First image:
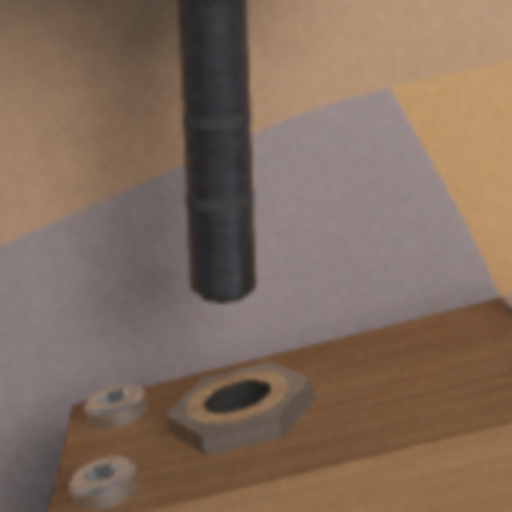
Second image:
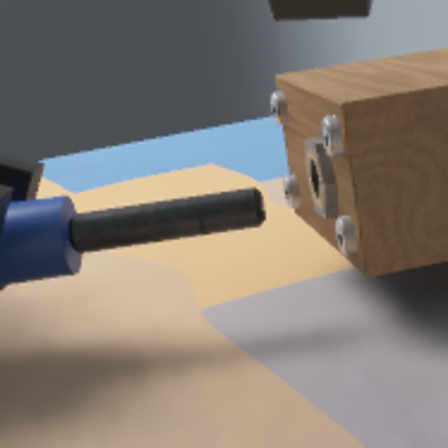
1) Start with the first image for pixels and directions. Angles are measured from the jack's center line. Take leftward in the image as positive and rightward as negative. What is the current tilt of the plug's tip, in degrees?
13°

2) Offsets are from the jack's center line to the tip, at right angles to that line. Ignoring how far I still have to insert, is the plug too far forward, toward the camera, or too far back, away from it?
It's too far back.

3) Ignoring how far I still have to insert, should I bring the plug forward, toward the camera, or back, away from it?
I should bring it forward.

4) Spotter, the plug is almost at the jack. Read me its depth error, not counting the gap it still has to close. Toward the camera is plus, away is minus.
-2.9 mm

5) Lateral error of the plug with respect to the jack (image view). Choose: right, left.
Right

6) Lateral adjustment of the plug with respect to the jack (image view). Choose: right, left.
Left

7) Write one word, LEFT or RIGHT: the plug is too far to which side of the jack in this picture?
RIGHT
